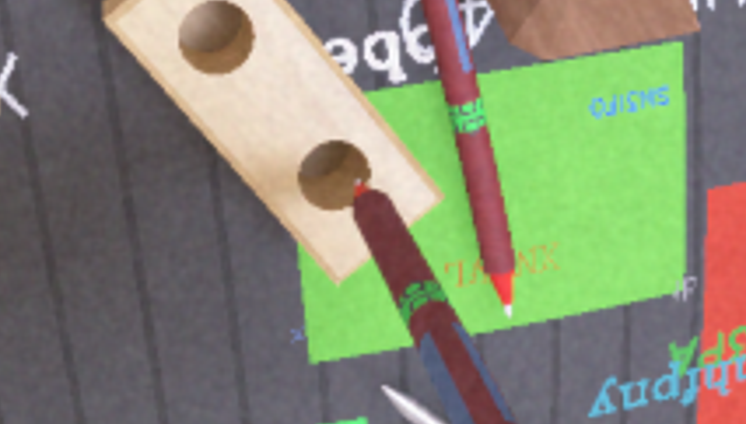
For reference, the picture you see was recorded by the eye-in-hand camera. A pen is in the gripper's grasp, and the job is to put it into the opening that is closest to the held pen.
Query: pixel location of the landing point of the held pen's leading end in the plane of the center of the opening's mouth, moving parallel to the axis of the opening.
(354, 176)
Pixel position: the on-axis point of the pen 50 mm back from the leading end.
(420, 300)
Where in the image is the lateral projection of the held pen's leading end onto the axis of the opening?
(337, 180)
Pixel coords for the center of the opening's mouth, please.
(334, 175)
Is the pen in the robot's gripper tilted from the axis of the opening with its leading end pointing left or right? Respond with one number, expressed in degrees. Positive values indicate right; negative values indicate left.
-2
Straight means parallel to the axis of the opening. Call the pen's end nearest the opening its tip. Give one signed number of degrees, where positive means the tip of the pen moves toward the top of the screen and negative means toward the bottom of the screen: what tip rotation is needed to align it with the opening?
-5
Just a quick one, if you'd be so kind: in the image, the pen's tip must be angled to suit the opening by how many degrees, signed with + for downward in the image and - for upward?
+5°
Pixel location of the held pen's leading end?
(357, 181)
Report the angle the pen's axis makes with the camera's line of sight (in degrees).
27°
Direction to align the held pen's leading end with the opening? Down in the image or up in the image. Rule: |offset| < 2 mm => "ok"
ok
